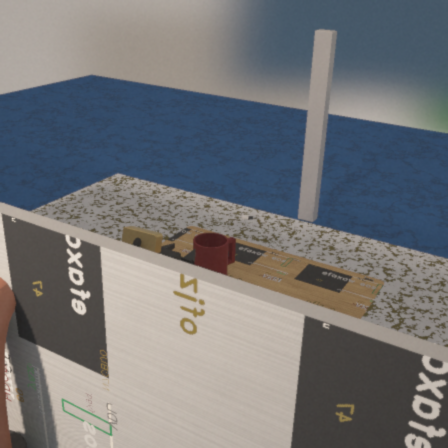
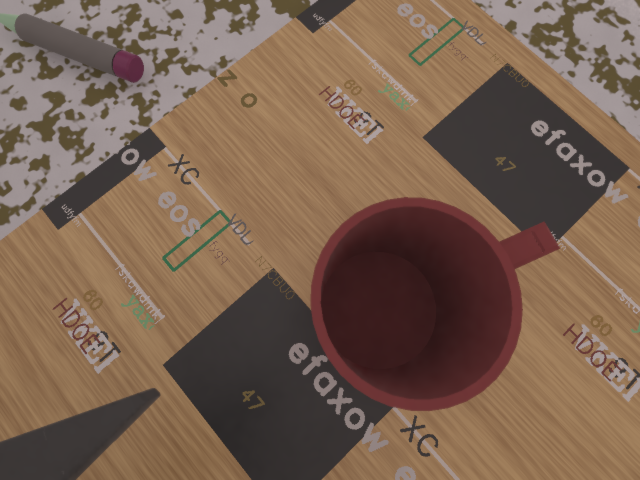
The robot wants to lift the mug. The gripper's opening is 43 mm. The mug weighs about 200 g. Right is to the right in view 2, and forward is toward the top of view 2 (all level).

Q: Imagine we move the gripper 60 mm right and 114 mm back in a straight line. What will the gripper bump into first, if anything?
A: Nothing
